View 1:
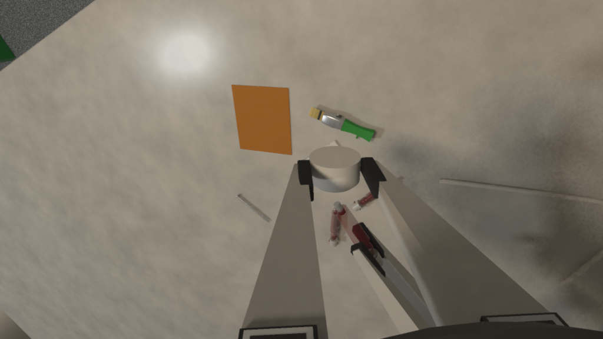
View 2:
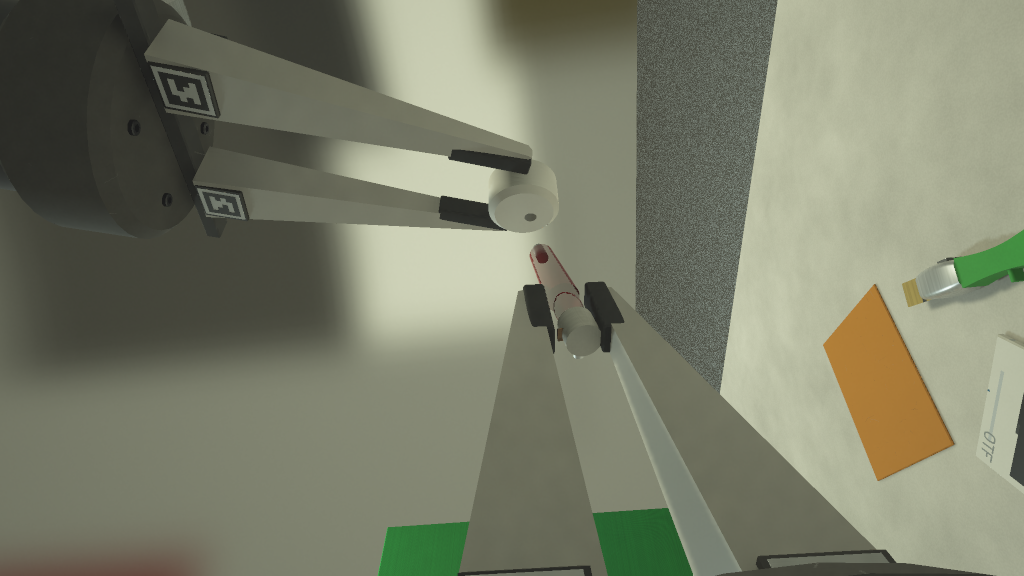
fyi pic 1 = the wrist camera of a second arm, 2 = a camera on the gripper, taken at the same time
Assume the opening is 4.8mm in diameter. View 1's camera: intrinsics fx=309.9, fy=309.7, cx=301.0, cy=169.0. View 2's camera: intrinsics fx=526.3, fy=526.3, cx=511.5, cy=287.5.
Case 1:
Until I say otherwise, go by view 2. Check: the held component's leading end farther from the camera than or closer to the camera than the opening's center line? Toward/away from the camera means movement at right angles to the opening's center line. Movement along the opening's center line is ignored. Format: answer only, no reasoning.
closer

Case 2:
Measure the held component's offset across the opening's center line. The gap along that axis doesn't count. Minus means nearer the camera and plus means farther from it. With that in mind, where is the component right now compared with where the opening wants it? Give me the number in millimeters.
-3 mm

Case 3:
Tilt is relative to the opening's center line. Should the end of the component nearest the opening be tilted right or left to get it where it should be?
right

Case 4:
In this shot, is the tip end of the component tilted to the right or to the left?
It's tilted to the left.

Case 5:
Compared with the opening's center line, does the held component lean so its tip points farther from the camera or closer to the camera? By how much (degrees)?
farther, 26°

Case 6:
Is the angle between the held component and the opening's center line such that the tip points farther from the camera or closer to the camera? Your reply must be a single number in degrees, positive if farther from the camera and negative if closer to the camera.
26
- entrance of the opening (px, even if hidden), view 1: (331, 179)
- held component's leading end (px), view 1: (336, 203)
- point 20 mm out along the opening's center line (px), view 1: (331, 207)
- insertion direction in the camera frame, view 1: [-0.04, -0.88, -0.48]
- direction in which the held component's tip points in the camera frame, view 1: [-0.51, -0.73, -0.45]
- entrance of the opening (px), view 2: (530, 217)
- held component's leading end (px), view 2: (538, 248)
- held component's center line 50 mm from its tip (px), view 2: (574, 320)
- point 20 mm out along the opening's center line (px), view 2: (533, 257)
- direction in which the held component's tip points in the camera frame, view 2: [-0.17, -0.48, 0.86]
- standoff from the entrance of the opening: 18 mm
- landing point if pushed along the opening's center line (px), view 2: (535, 212)
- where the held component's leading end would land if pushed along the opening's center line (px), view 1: (336, 177)
